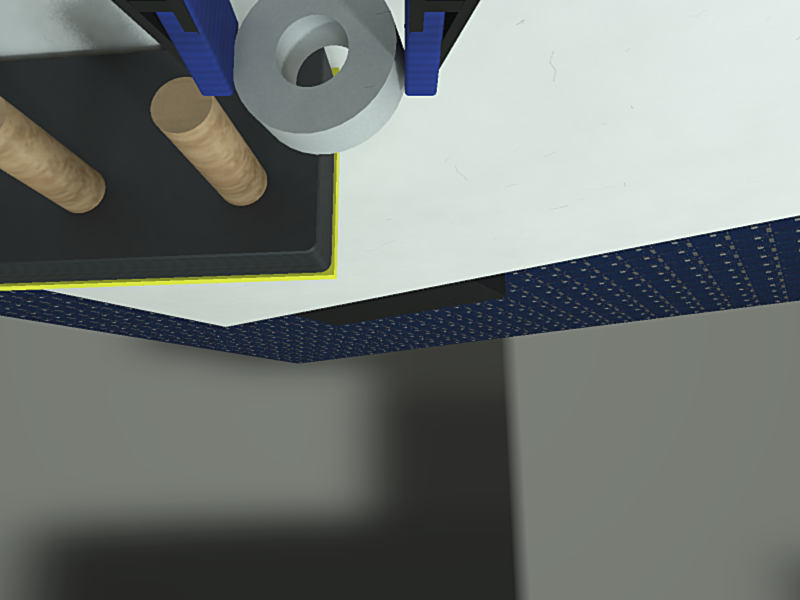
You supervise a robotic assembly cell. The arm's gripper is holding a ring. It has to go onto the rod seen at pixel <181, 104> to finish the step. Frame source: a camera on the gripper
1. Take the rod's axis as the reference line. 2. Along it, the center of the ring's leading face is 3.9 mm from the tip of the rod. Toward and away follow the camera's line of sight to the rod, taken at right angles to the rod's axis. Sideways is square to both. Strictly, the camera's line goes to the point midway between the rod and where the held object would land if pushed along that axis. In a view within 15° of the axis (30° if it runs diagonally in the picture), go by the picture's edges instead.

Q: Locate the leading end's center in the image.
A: (329, 78)
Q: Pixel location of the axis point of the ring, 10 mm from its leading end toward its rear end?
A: (313, 54)
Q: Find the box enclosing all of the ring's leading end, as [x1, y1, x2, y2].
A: [256, 4, 406, 154]
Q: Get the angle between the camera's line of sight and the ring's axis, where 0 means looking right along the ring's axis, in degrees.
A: 34°
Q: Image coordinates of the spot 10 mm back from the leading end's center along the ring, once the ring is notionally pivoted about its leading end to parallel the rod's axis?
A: (319, 48)
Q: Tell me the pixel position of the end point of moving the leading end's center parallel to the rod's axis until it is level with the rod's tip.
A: (333, 89)
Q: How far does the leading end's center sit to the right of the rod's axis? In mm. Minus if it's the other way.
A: 33
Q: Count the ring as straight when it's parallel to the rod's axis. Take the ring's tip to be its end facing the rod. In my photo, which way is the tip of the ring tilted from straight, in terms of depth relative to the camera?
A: Away from the camera
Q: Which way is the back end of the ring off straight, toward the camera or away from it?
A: Toward the camera, by 3°.
